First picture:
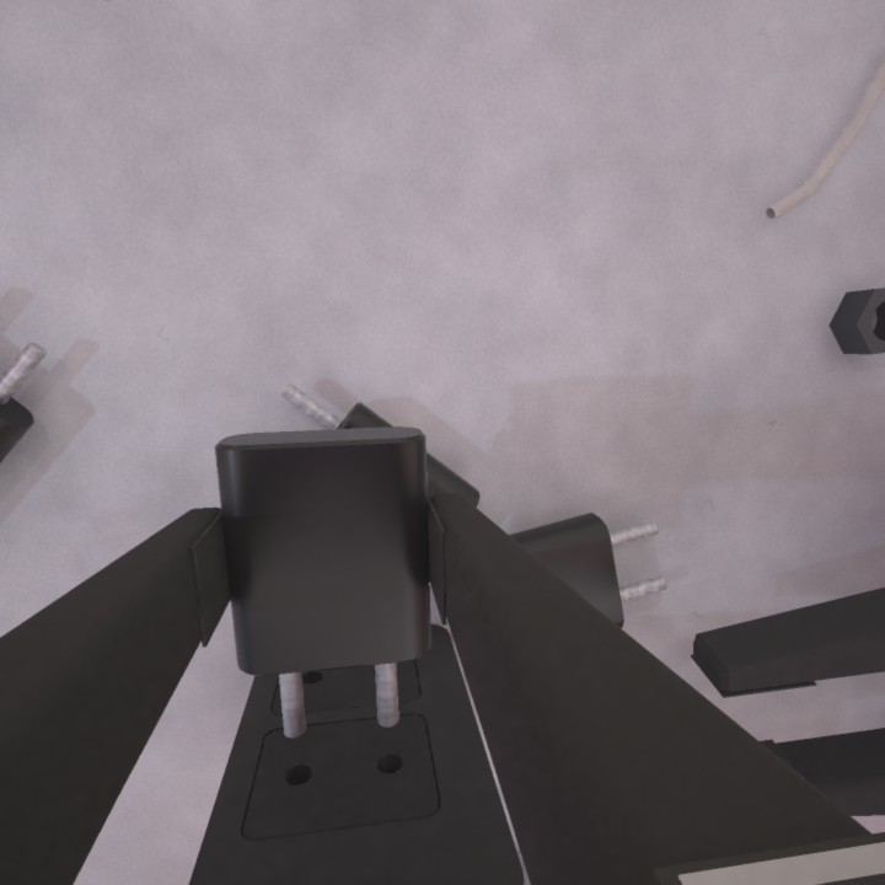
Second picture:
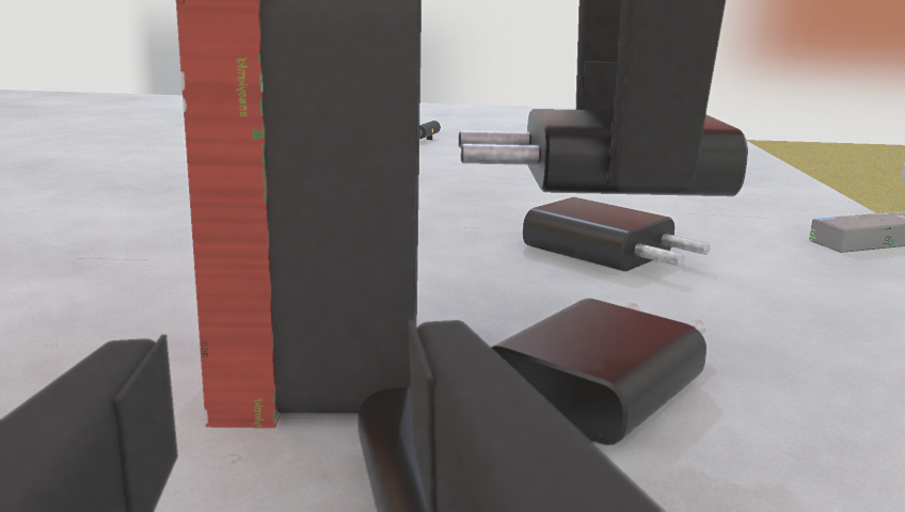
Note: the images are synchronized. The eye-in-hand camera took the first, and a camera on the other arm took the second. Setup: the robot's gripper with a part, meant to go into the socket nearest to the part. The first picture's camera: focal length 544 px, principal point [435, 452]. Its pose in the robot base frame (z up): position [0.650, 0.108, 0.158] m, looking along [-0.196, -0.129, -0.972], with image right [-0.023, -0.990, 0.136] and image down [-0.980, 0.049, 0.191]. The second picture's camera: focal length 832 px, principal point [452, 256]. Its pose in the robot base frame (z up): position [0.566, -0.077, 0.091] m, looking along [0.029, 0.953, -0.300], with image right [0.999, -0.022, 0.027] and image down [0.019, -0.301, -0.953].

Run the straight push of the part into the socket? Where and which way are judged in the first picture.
Yes. It's lined up and straight, so push it straight in.
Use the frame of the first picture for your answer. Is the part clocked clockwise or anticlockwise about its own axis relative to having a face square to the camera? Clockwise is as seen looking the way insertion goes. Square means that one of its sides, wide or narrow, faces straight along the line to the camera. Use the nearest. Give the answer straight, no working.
clockwise
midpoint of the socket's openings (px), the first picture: [344, 767]
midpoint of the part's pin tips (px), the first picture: [342, 727]
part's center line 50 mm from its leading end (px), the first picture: [327, 493]
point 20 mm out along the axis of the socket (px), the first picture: [339, 682]
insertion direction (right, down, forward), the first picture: [0.02, 0.98, 0.20]
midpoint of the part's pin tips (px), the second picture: [459, 146]
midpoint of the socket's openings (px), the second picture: [418, 145]
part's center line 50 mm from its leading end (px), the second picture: [672, 151]
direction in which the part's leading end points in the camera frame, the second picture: [-1.00, -0.02, -0.03]
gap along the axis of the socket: 9.7 mm
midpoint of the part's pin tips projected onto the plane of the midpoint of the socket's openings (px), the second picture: [418, 145]
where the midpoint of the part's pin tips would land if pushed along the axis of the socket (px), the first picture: [344, 767]
